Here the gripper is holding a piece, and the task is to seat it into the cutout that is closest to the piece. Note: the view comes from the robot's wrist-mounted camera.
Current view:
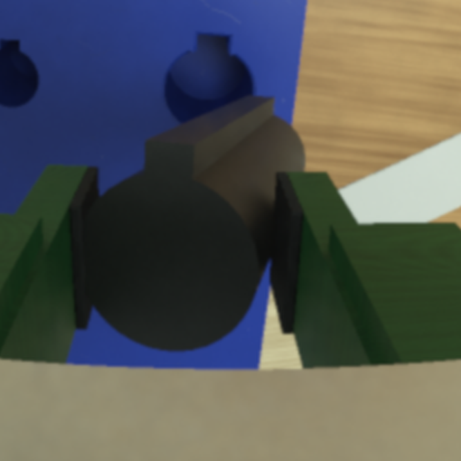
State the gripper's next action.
Tilt the piece's tail end 11° to the right and 15° away from the viewer, pivoting on its tip. Roll it 2° clockwise, as seen from its tail end. Move the piece 13 mm to the left and 7 mm toward the viewer. Then push it straight in.

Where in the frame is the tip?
(257,159)

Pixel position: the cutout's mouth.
(208,91)

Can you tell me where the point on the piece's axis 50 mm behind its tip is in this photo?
(226,195)

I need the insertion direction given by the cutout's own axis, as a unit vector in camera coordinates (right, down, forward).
[-0.07, -0.33, 0.94]

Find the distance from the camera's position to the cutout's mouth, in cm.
23.9 cm

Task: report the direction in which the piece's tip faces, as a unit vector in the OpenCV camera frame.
[0.15, -0.10, 0.98]

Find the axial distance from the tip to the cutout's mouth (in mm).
49 mm

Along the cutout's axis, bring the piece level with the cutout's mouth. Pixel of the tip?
(246,106)

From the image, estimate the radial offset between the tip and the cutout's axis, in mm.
15 mm
